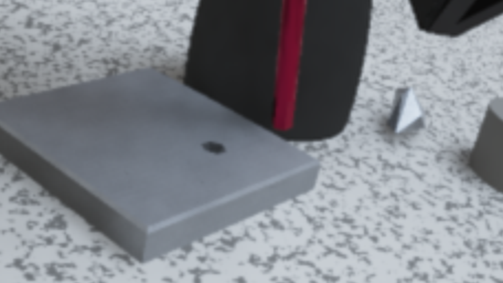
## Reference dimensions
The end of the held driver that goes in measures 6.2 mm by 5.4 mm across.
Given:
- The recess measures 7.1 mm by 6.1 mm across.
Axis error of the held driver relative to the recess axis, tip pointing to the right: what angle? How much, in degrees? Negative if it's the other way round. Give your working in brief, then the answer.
Tip at (281, 125)
30 mm back along its center line: (291, 31)
If it were straight, that would be at (304, 26)
The difference has a component of 11.9 px to the left
At about 3.75 px/mm, that's 11.9 / 3.75 = 3.2 mm
Its top leans asin(3.2 / 30) = 6° that way, so its tip points to the right
Answer: 6
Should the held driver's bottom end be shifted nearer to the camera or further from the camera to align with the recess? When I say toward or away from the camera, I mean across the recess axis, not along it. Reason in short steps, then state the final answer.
Tip at (281, 125), recess at (214, 147)
Gap along the axis ≈ 0.7 mm
Pushed straight in, it lands at (280, 127)
Its miss has a component of 34.8 px further from the camera
Scale that way ≈ 1.55 px/mm
Offset = 34.8 / 1.55 = 22.5 mm
Answer: nearer
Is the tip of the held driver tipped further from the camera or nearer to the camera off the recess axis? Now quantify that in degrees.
further, 10°
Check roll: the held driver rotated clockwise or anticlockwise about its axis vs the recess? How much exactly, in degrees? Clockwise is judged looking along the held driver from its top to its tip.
Can't tell exactly from this view: somewhere between 11° clockwise and 36° anticlockwise. A closer look or another angle would help.
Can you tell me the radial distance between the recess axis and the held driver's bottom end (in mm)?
27.9 mm
